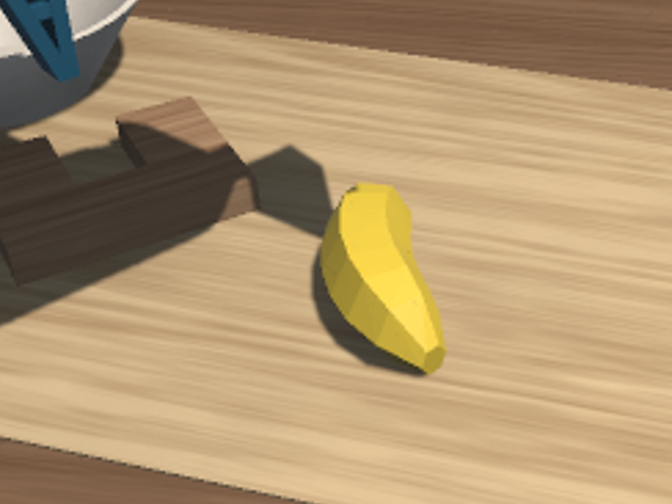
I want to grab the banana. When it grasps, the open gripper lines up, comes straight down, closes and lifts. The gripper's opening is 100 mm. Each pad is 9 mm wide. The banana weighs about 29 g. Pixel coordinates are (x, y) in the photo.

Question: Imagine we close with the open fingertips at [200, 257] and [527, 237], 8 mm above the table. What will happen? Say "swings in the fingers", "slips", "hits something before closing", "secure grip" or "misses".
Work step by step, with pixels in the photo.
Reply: Way in: clear.
The fingers overlap it by 16 mm from their tips.
Width at the pads: 26 mm
Once gripped, the pads press on it head-on.
Weight: about 29 g
Center of mass: [376, 263], 12 mm horizontally from the middle of where it's gripped
The pads can hold that.
Answer: secure grip
